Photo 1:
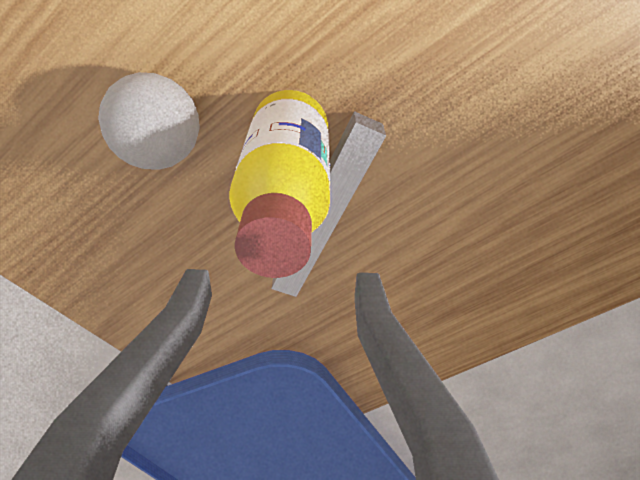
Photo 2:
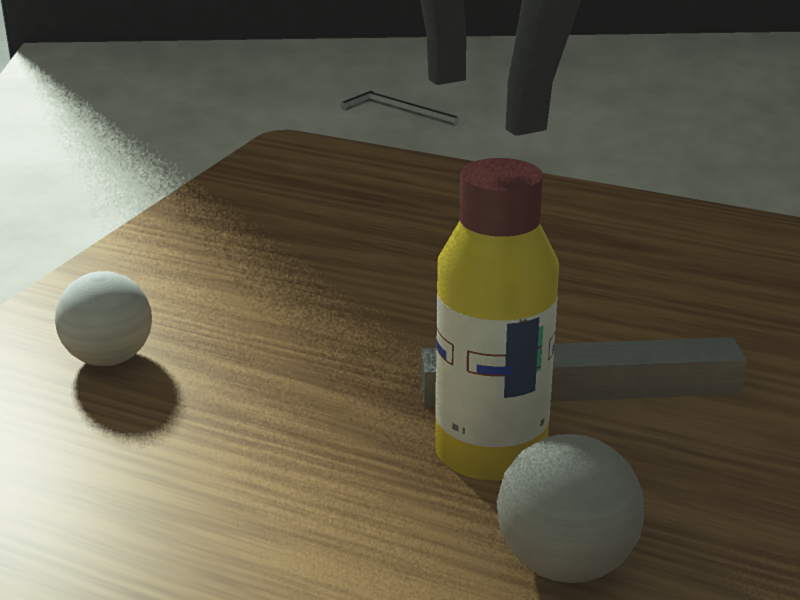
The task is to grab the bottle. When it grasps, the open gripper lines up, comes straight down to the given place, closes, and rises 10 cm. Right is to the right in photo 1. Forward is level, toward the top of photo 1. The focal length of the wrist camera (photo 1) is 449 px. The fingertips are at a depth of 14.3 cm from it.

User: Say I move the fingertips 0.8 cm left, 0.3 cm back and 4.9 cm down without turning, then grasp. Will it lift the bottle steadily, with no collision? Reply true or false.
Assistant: true
